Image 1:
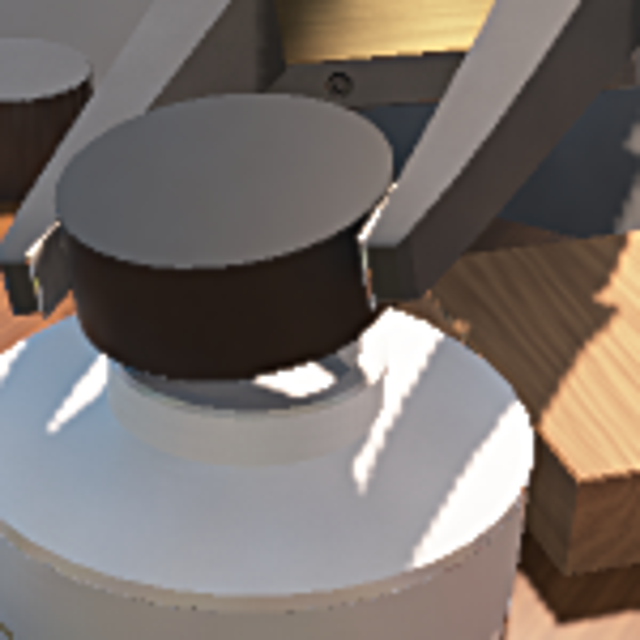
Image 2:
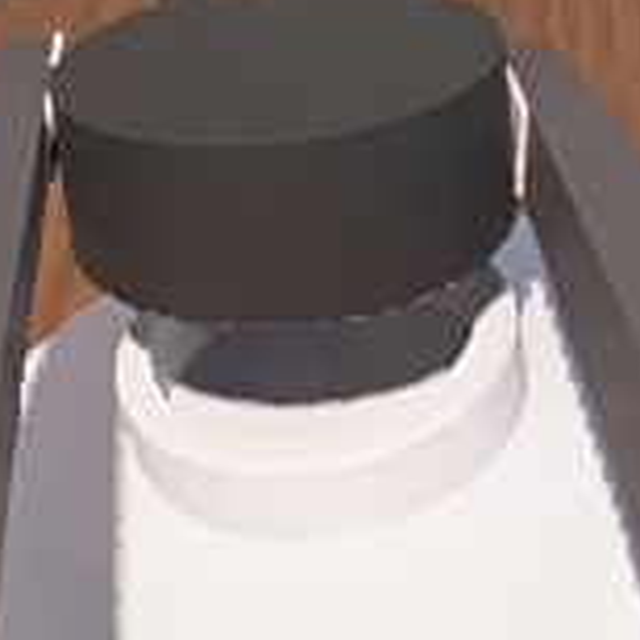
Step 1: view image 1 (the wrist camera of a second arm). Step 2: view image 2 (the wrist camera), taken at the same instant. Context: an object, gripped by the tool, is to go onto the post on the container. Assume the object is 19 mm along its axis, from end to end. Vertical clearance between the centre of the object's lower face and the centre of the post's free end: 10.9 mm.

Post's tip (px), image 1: (247,339)
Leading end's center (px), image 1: (236,288)
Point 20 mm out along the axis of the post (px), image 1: (250,219)
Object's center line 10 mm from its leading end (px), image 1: (229,229)
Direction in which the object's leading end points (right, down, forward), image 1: [0.12, 0.72, 0.69]
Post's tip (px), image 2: (311,324)
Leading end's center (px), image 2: (292,214)
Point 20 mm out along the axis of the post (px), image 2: (274,164)
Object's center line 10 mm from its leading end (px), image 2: (282,128)
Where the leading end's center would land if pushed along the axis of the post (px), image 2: (311,298)
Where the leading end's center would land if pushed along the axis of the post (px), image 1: (235,352)

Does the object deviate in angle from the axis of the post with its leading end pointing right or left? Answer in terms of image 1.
Right

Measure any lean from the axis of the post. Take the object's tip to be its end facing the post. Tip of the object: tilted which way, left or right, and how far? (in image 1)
7° to the right

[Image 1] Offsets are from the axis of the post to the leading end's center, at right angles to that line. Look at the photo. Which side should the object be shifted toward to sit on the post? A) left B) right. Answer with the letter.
B

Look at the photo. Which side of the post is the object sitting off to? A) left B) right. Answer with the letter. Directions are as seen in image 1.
A

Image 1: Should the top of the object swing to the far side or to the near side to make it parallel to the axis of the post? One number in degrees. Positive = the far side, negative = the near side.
4

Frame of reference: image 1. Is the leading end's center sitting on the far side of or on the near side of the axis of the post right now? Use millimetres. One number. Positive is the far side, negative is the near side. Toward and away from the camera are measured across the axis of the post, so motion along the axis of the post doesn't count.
-4.2

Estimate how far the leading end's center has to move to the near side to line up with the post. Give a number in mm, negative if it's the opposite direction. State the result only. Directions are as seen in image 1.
-4.2

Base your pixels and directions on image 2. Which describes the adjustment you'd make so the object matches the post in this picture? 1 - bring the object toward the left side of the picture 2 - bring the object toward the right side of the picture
1

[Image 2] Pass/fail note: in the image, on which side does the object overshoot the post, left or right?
Right

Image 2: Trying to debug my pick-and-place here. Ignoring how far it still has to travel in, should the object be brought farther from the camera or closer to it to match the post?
Closer

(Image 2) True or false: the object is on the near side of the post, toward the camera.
False
